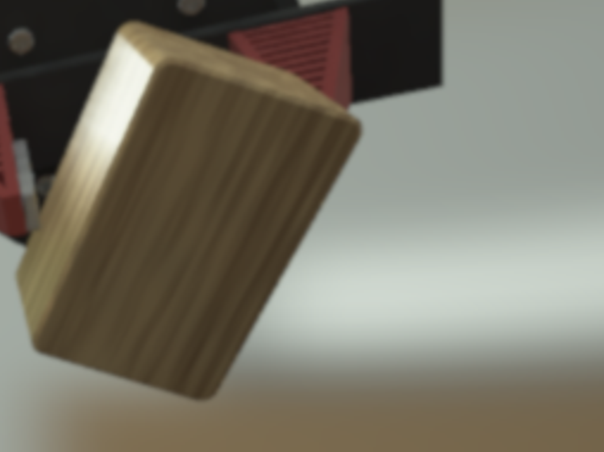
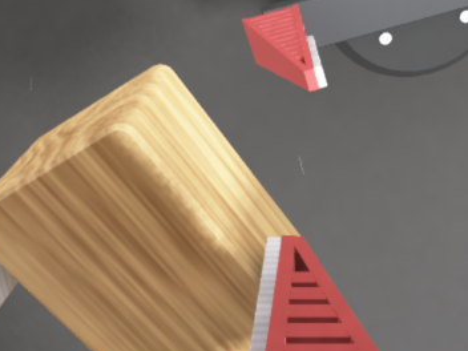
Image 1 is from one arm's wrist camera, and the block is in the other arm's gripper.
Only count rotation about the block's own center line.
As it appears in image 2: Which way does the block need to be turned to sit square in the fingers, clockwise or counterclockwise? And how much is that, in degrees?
Clockwise, 31 degrees
